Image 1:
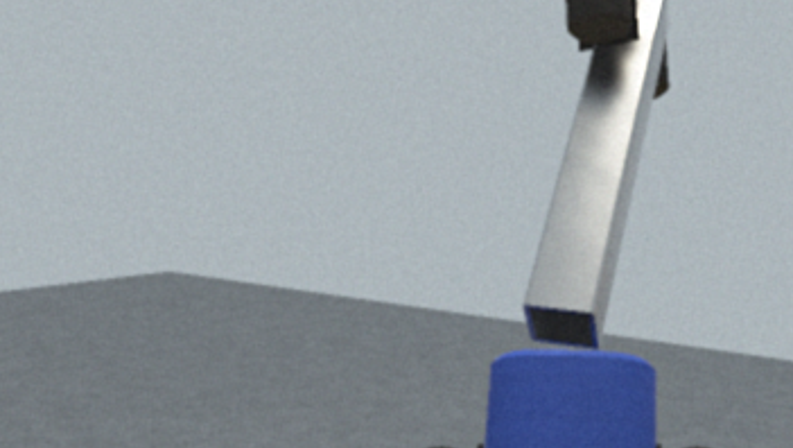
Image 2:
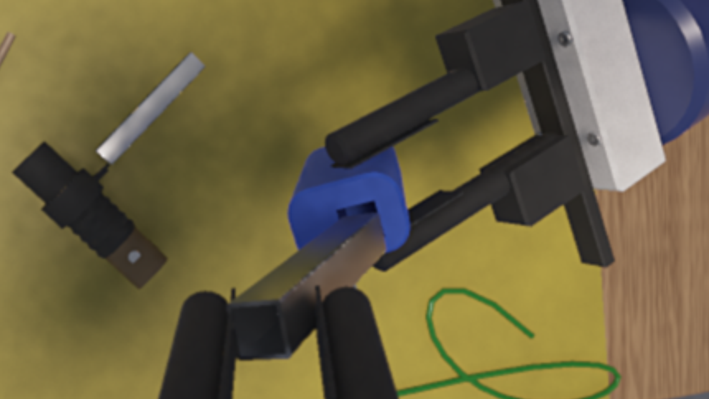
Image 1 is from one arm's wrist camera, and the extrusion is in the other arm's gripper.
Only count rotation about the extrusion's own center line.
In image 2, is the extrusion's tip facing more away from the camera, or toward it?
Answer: Away
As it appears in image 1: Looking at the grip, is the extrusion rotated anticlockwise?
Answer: No
